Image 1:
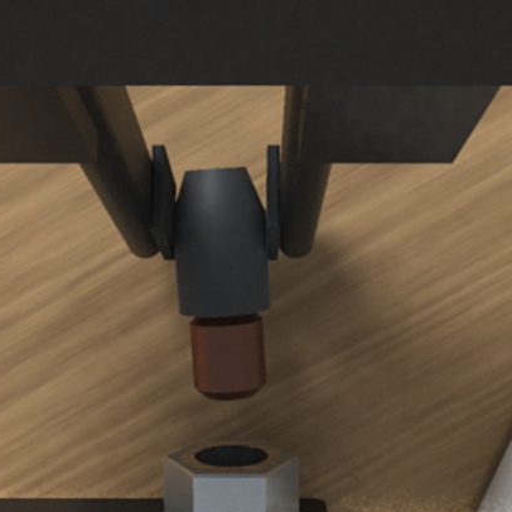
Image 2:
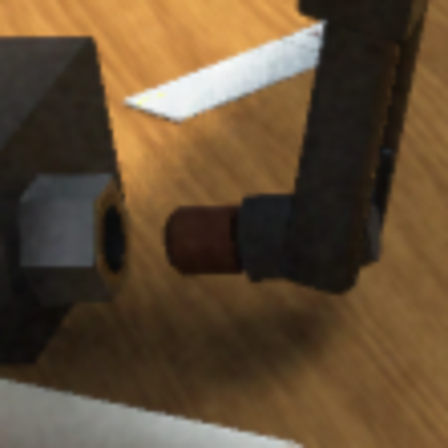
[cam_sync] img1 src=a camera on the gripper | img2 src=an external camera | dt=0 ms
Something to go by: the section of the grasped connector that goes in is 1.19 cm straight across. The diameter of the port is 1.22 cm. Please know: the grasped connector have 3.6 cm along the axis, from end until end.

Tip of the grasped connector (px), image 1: (231, 394)
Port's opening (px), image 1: (231, 455)
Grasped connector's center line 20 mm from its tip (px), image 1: (222, 272)
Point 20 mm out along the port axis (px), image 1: (230, 335)
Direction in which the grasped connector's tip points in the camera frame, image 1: [0.06, 0.99, 0.14]
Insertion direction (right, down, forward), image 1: [0.00, 0.99, 0.13]
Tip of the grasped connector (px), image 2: (170, 241)
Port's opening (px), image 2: (113, 238)
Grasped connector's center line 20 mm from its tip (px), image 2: (282, 237)
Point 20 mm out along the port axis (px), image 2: (224, 237)
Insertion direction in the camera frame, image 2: [-0.99, -0.01, 0.13]
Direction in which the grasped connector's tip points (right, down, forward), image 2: [-1.00, 0.03, 0.08]
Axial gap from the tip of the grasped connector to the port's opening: 1.0 cm
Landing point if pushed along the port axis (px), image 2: (113, 242)
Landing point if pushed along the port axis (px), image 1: (231, 454)

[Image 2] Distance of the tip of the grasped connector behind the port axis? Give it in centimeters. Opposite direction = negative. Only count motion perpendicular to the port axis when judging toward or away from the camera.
0.0

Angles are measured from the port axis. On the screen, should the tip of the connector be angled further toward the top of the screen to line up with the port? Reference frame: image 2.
Yes

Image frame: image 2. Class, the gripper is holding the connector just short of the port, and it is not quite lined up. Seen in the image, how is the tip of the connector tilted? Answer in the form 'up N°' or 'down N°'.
down 2°

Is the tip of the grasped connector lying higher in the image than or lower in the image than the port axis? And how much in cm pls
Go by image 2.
0.1 cm lower

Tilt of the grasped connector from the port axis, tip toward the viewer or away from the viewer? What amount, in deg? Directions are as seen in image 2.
3 deg toward
